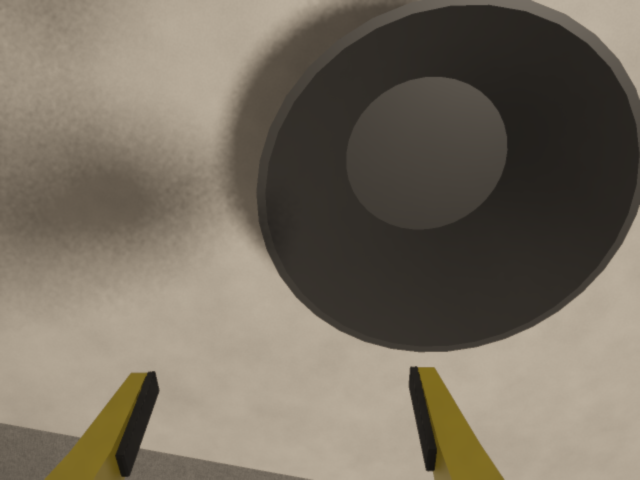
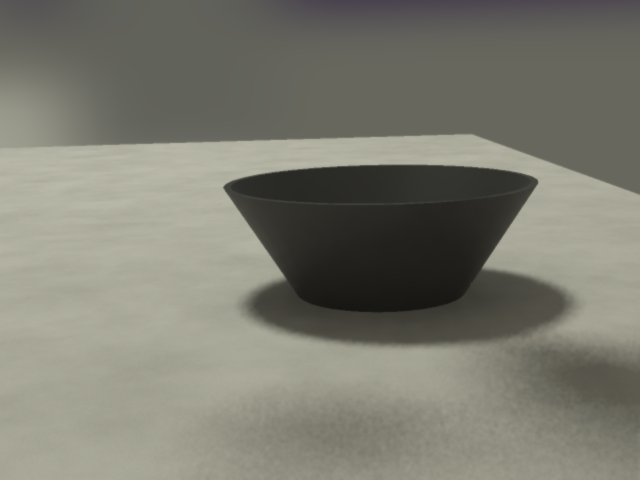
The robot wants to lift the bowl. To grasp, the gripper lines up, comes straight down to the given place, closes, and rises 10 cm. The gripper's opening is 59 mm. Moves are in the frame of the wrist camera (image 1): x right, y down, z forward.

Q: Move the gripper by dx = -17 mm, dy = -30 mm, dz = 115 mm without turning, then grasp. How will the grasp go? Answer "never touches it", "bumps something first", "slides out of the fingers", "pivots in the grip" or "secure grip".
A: pivots in the grip
